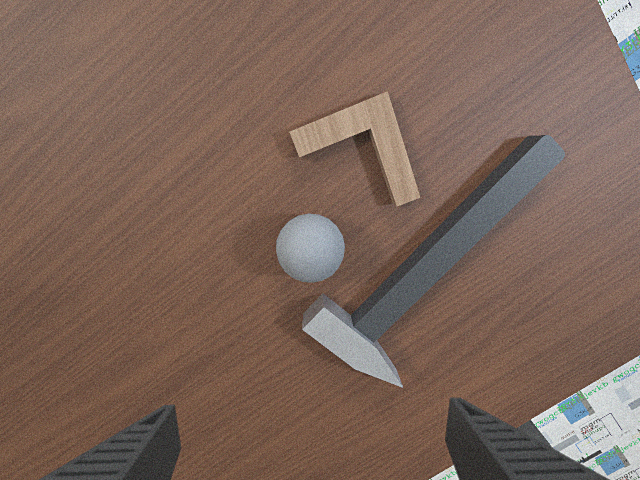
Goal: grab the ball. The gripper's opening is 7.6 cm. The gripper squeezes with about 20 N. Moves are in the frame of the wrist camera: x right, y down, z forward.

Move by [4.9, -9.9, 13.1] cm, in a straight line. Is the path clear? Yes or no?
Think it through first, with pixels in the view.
Path of the gripper's tip: [314, 422] to [392, 168]
Height above the table: 20.1 cm to 4.9 cm
Nothing is in the way.
Answer: Yes

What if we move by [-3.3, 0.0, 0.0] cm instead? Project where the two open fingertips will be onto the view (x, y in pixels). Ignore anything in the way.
[61, 426] and [332, 419]
